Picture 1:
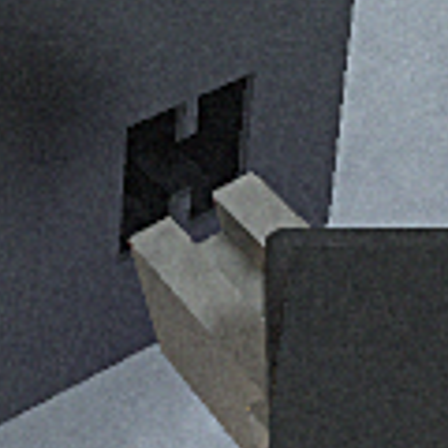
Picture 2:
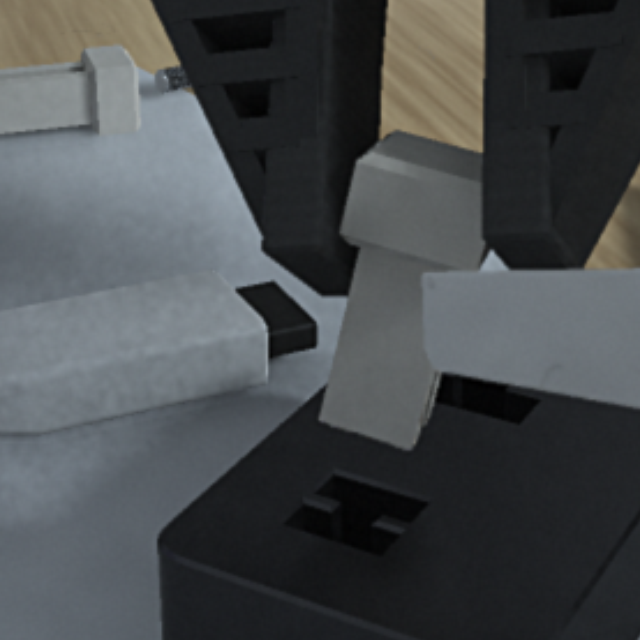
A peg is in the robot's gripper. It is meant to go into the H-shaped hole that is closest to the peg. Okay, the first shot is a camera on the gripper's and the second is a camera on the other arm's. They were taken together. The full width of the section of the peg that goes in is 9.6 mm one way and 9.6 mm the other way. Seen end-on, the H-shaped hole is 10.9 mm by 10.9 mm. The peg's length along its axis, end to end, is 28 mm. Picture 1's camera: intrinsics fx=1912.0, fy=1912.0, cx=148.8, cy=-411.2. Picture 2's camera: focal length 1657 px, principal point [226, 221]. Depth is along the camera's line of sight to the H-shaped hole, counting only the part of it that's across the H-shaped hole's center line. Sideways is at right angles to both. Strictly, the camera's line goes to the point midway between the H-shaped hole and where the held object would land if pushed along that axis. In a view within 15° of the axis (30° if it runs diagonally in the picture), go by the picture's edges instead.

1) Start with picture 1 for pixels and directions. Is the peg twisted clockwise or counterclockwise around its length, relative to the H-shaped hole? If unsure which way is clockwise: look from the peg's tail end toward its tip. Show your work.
Across its tip, its midline runs from [142, 293] to [263, 225]
Matched to the H-shaped hole, that would run from [140, 279] to [265, 239]
So it's rolled about 14° counterclockwise
Answer: Counterclockwise
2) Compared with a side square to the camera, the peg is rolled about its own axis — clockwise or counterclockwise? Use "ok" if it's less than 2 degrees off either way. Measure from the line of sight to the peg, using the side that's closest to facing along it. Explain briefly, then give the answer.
Across its tip, its midline runs from [142, 293] to [263, 225]
Square to the camera, that would run from [153, 312] to [254, 207]
So it's rolled about 22° clockwise
Answer: Clockwise
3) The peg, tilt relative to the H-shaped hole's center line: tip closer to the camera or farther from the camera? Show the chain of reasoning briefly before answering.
If it were straight, the peg would be seen about 56° from end-on
It's seen about 43° from end-on
Its tail end leans 56 - 43 = 13° closer to the camera, so its tip points farther from the camera
Answer: Farther
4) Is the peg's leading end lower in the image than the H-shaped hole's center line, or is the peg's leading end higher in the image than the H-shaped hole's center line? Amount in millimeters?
Lower, 4.0 mm
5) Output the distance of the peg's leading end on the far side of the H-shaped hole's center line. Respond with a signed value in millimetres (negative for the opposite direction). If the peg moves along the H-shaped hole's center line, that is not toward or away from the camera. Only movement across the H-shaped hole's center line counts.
-2.7
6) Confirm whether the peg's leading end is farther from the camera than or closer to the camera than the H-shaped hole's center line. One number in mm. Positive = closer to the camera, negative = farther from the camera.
2.7
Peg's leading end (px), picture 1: [204, 259]
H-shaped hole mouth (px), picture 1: [187, 167]
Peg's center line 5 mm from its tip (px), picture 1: [240, 298]
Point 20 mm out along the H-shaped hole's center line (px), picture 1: [383, 333]
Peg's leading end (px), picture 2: [374, 421]
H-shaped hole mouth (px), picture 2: [356, 510]
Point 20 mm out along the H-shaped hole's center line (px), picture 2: [357, 333]
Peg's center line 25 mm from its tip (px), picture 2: [433, 189]
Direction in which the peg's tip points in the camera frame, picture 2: [-0.20, 0.93, 0.30]
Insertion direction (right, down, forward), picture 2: [0.03, 0.92, 0.40]
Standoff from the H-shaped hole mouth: 7.7 mm
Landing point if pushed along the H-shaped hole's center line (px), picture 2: [374, 486]
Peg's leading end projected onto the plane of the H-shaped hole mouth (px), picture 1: [134, 196]
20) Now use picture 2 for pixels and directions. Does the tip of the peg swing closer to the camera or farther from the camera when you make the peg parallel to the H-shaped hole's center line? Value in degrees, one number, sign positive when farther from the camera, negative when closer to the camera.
6
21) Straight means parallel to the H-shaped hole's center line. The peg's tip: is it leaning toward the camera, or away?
toward
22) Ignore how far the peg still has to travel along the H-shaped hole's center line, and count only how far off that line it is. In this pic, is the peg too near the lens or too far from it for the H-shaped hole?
Too far
